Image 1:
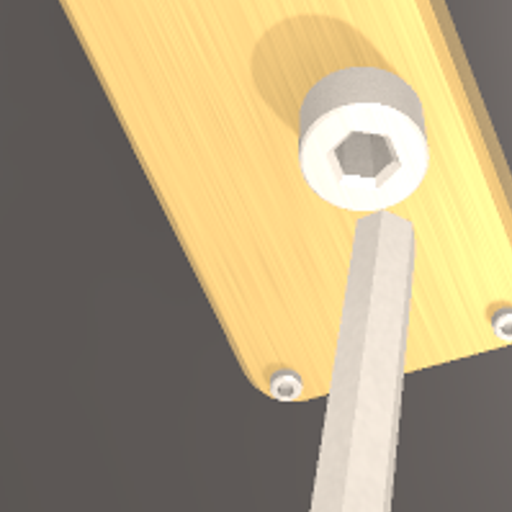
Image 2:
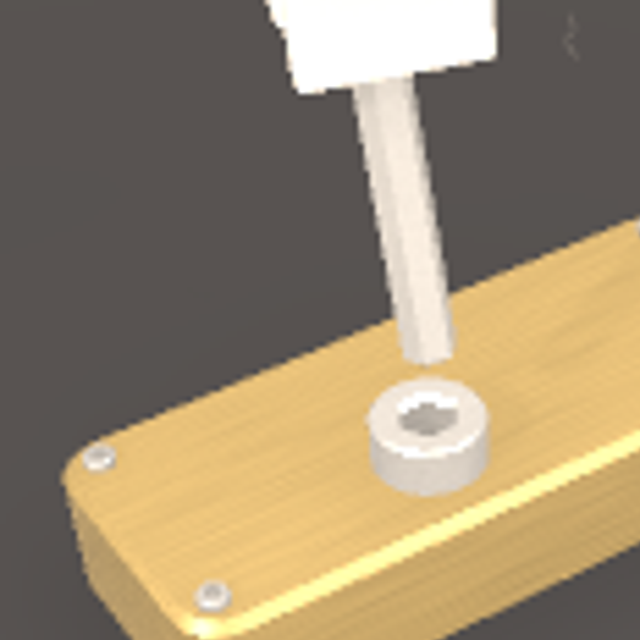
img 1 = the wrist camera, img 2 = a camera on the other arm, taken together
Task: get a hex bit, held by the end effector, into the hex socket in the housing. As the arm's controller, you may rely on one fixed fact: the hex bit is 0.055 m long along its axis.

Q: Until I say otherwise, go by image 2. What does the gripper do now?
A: Swing the hex bit's rear end 6 degrees to the right and 9 degrees nearer to the camera, pivoting on its leading end. Turn it 13 degrees anticlockwise, as seen from its rear end. Move the hex bit 0.08 cm to the left and 0.19 cm further from the camera. Then slide it straight in.
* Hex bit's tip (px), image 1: (386, 230)
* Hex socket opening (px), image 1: (364, 160)
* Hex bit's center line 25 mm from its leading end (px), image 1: (355, 474)
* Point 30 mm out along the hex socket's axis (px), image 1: (378, 401)
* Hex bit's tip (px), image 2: (430, 354)
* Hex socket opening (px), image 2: (427, 414)
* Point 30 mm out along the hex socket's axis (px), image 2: (416, 210)
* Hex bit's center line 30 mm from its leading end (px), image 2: (388, 119)
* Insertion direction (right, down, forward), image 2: [0.02, 0.63, 0.77]
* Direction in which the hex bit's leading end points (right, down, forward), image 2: [0.14, 0.73, 0.66]
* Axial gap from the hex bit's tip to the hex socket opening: 1.08 cm
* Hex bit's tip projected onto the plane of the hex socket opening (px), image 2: (434, 423)
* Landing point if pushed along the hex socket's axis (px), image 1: (380, 157)

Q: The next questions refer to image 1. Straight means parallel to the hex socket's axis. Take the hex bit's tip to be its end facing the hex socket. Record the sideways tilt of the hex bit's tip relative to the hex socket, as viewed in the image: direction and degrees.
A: Right, 10°
